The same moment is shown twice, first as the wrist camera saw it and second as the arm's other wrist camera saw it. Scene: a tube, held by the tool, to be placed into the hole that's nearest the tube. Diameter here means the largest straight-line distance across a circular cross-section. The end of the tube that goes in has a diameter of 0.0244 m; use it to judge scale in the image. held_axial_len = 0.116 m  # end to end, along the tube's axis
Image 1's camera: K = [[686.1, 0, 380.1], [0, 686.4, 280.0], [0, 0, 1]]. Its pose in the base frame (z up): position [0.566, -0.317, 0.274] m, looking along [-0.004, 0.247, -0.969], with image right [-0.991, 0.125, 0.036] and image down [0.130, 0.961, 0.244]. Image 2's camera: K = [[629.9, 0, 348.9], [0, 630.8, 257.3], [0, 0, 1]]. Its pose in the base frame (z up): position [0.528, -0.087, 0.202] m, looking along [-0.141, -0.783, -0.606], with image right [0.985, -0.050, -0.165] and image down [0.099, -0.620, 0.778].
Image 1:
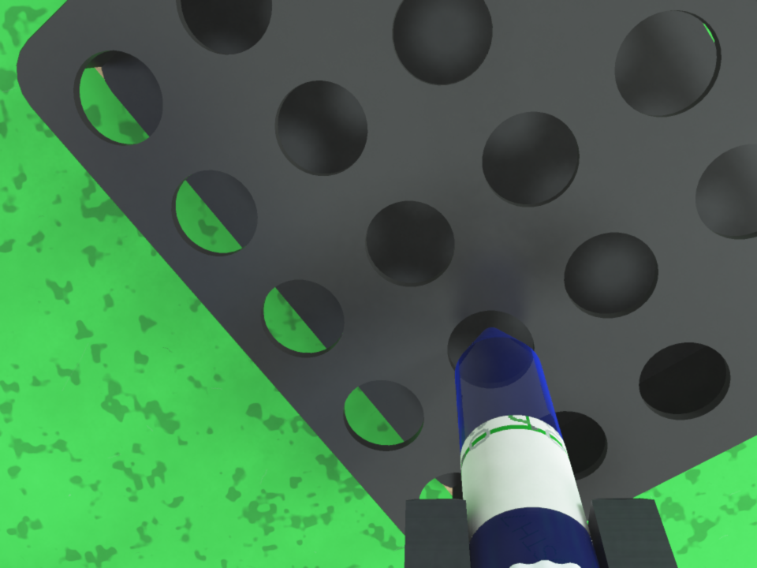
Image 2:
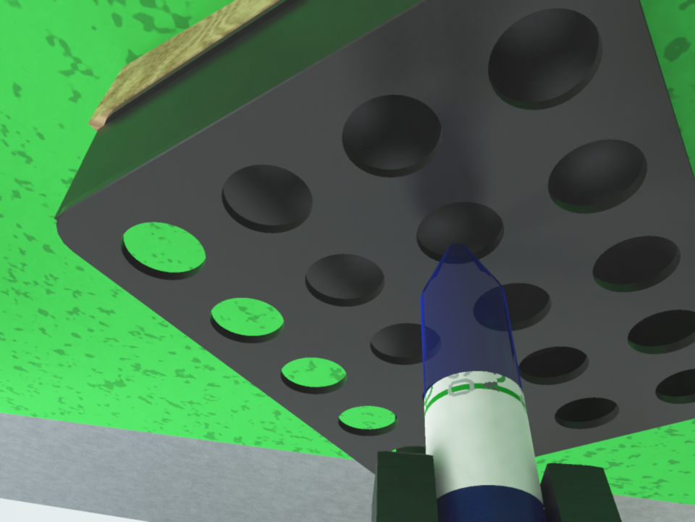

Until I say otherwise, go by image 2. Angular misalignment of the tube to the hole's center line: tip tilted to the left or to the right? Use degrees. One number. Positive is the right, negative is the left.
1.0

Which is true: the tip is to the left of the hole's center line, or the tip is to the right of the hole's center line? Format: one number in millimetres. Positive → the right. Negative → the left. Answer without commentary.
-1.6

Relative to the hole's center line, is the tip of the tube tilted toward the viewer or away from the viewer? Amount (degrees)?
5.4° away

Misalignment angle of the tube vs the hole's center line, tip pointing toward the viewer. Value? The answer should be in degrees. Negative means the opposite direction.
-5.4

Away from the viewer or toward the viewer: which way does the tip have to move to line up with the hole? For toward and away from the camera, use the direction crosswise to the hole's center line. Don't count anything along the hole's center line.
Toward

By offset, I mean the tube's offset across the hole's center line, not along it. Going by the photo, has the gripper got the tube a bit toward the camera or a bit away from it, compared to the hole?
A bit away from the camera, 5.4 mm.
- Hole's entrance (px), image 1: [490, 350]
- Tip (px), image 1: [491, 336]
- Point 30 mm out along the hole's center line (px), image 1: [495, 398]
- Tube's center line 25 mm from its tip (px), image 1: [499, 380]
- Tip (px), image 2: [456, 250]
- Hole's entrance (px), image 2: [459, 234]
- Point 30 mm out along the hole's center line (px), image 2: [470, 309]
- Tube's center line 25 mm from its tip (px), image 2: [463, 307]
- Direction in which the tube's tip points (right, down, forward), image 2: [0.06, -0.66, 0.75]
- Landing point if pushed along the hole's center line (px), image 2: [456, 247]
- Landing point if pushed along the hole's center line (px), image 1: [491, 333]
